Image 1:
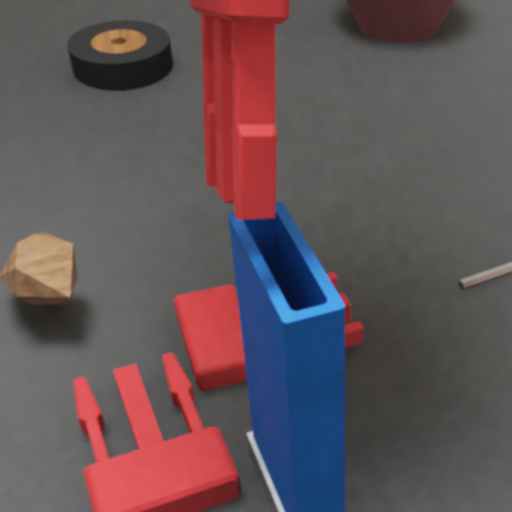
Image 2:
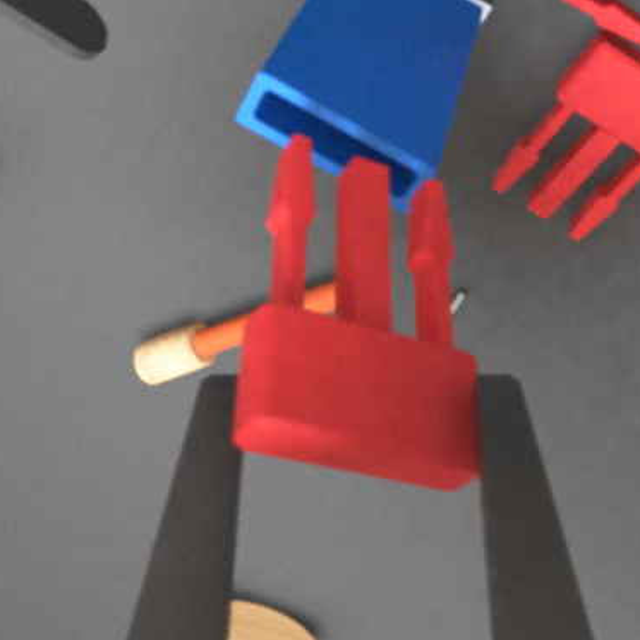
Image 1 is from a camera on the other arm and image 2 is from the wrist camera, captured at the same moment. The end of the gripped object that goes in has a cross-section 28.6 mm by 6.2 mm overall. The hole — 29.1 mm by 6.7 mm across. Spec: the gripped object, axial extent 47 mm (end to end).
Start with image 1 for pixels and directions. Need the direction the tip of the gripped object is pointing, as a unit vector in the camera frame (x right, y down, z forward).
[-0.05, 0.92, 0.38]
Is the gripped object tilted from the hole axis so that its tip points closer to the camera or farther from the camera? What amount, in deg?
20 degrees closer
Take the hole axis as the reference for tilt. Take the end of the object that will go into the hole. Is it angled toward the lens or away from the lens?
Toward the lens
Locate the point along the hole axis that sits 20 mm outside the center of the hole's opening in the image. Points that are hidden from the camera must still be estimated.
x=276, y=160
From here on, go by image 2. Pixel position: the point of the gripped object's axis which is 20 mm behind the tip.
x=362, y=279
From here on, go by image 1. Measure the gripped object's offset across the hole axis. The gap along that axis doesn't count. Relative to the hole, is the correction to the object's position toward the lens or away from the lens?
Toward the lens
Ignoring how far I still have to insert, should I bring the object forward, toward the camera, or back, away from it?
I should bring it forward.
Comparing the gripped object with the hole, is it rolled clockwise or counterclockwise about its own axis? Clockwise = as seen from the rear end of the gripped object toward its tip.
clockwise
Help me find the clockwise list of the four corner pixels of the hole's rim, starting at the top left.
x=241, y=216, x=275, y=209, x=329, y=302, x=291, y=312
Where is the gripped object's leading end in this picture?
x=238, y=199
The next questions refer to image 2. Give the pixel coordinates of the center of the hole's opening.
x=335, y=145
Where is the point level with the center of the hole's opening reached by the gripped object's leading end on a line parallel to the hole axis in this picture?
x=376, y=134
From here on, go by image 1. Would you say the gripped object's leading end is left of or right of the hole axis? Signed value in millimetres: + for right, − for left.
-7
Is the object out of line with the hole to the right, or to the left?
left
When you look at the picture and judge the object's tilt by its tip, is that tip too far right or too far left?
The tip is too far left.
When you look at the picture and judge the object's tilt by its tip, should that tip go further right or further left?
The tip should go further right.
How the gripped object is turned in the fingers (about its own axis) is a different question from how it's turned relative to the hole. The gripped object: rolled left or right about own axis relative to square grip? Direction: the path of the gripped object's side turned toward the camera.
left
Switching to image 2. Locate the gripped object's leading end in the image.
x=362, y=170
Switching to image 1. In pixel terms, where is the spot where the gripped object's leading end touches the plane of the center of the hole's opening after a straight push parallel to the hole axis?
x=243, y=248
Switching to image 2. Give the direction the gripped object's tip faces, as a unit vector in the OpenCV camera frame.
[0.00, -0.79, 0.62]
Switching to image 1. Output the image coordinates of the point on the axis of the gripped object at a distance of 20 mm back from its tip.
x=236, y=79
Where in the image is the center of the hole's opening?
x=283, y=257
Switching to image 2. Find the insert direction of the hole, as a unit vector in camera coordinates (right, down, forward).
[0.22, -0.56, 0.80]
